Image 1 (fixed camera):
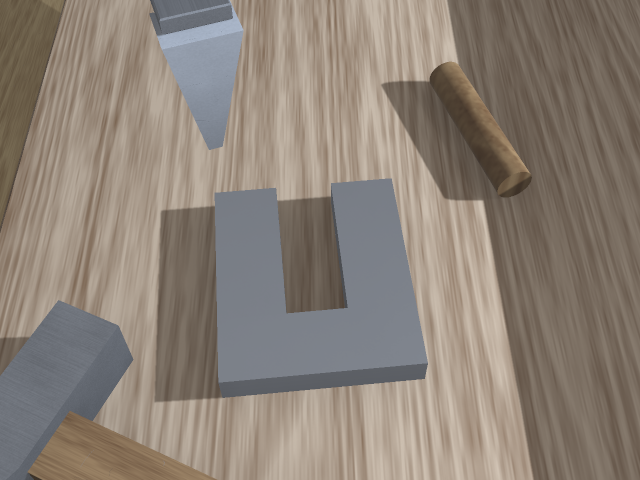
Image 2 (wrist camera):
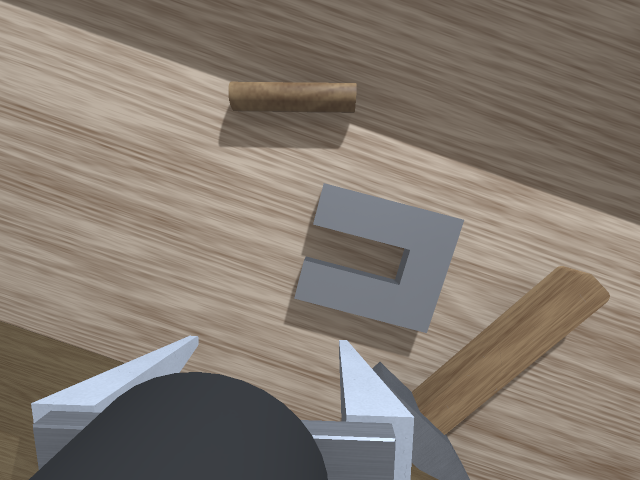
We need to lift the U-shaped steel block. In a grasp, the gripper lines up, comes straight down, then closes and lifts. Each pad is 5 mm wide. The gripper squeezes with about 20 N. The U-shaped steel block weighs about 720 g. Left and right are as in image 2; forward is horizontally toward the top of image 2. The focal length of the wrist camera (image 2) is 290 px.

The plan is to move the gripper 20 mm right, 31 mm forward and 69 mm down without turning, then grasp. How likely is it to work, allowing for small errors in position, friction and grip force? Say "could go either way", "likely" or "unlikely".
unlikely
